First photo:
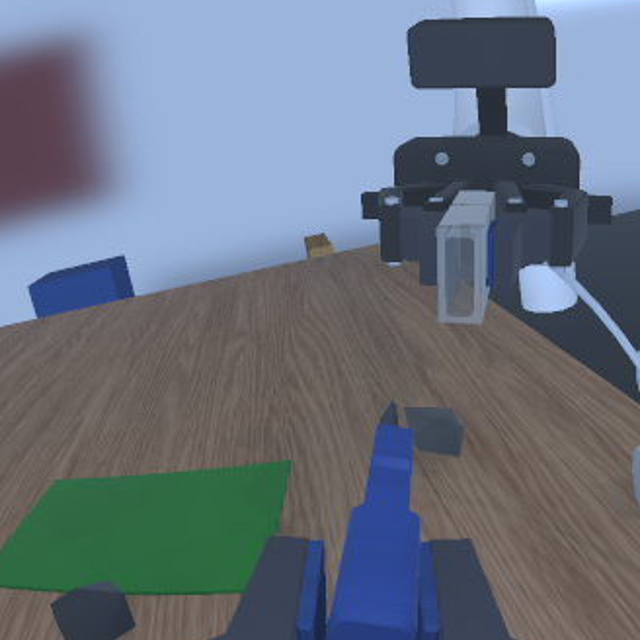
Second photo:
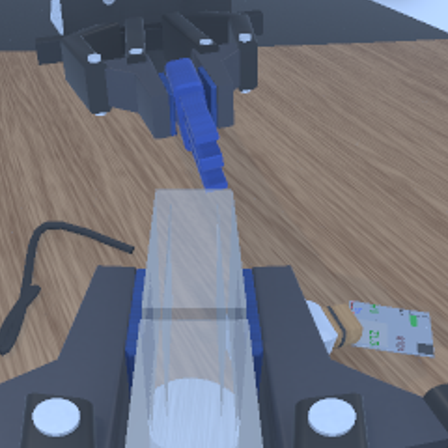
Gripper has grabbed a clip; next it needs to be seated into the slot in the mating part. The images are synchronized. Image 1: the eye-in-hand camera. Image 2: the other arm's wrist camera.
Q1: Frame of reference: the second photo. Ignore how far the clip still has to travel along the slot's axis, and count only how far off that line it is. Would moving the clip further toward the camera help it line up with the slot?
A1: Yes
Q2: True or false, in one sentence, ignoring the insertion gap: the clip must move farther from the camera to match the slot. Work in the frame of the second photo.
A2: False, it must not move farther from the camera.
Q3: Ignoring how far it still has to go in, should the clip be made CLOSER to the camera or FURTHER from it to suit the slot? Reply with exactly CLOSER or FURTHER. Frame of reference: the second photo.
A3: CLOSER
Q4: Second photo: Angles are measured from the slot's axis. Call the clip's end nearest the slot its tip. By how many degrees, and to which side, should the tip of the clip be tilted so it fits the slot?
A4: 10° to the left
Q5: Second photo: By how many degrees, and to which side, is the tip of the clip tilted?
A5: 10° to the right
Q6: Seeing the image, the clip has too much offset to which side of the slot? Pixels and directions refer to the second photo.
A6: The right
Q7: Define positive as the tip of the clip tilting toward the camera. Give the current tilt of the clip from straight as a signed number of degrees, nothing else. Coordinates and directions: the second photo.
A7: -5
